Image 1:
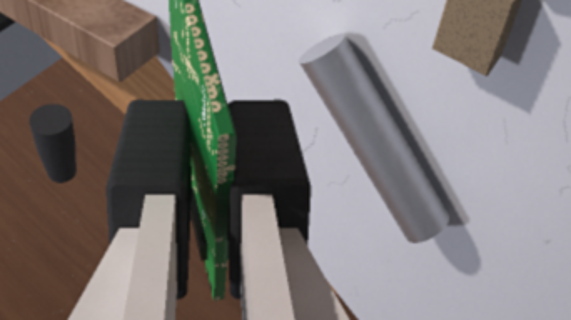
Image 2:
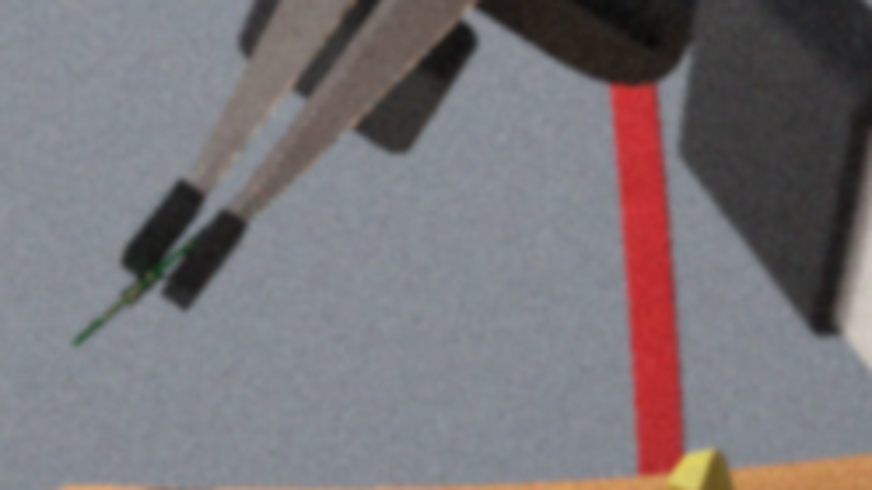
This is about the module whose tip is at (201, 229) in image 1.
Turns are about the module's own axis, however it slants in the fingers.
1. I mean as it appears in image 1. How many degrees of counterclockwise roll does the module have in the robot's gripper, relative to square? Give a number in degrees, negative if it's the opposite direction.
13
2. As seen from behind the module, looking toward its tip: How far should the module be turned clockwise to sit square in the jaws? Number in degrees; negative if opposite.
13
